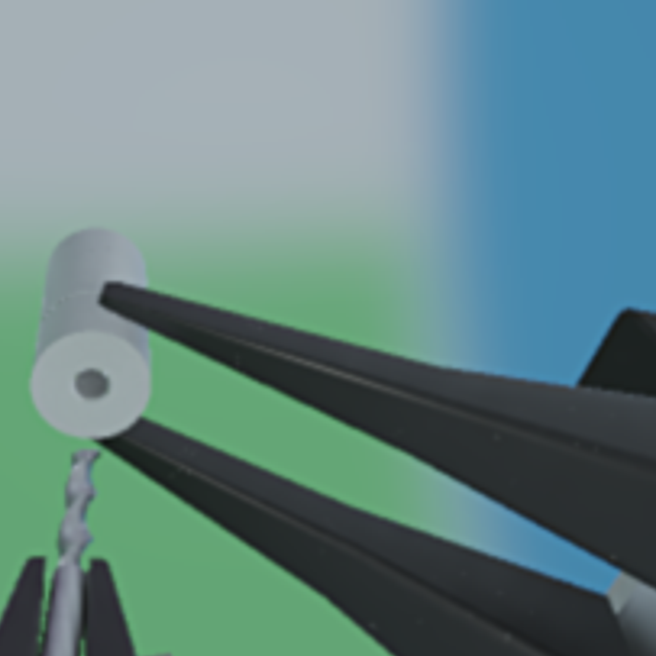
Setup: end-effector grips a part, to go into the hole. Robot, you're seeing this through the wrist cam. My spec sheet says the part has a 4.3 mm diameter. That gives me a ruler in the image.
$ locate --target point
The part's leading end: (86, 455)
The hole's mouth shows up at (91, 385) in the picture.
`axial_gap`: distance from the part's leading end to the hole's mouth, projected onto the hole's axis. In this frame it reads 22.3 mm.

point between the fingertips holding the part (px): (66, 577)
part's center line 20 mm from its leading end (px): (75, 535)
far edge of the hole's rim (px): (90, 400)
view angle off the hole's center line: 28°
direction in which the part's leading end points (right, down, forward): [-0.05, -0.30, 0.95]
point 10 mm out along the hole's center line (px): (89, 418)
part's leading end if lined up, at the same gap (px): (87, 464)
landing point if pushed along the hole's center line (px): (90, 377)

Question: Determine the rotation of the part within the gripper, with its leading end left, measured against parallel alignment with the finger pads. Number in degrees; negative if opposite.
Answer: -2

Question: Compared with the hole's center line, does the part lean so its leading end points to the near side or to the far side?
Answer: far side

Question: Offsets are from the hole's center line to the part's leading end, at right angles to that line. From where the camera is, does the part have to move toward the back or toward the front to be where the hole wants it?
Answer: back

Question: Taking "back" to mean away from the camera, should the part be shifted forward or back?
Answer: back
